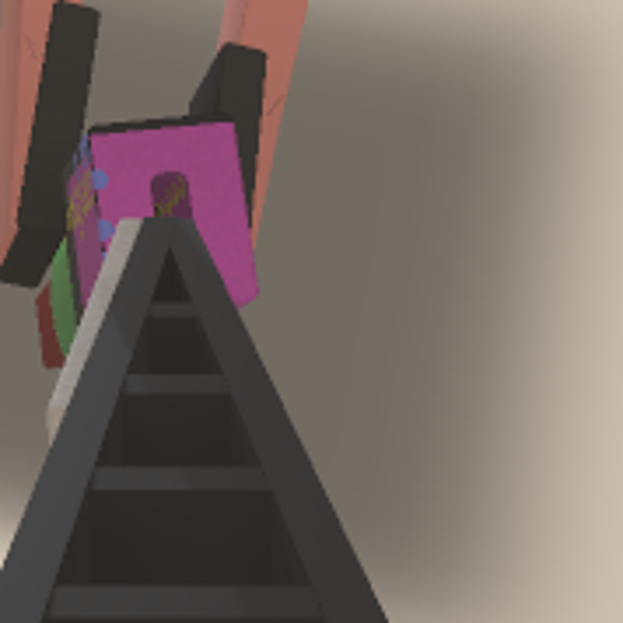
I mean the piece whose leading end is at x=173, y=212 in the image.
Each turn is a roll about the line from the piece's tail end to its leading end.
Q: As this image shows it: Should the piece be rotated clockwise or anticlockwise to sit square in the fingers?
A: clockwise
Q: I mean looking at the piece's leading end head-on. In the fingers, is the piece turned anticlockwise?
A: yes
